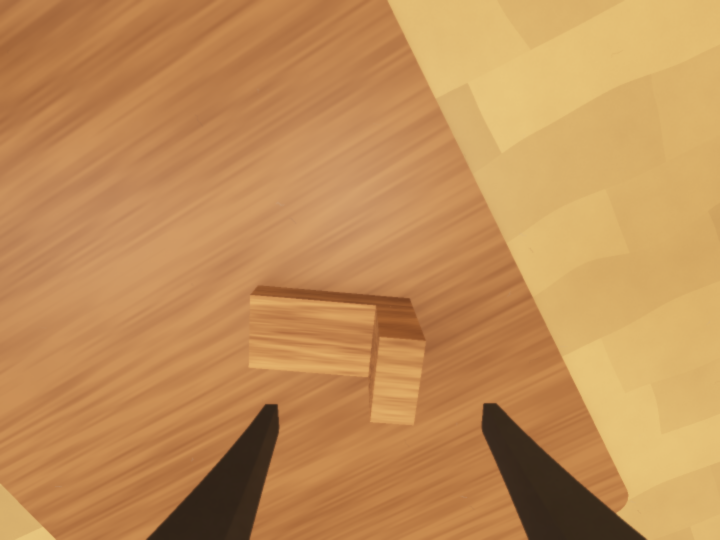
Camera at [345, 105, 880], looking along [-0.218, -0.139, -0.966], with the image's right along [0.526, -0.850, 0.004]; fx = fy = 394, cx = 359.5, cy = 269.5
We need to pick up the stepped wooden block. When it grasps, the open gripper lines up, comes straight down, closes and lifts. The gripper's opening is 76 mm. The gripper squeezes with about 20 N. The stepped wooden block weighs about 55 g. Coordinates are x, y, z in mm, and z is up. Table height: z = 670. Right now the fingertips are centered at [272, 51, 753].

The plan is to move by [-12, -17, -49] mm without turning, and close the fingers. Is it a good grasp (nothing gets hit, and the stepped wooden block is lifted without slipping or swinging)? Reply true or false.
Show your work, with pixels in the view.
Open fingertips: [314, 389] and [464, 388]
Their height above the table: 33 mm
Way in: clear.
The fingers overlap it by 22 mm from their tips.
Width at the pads: 20 mm
Once gripped, the pads press on it head-on.
Weight: about 55 g
Center of mass: [350, 341], 28 mm horizontally from the middle of where it's gripped
The pads can hold that.
Answer: true
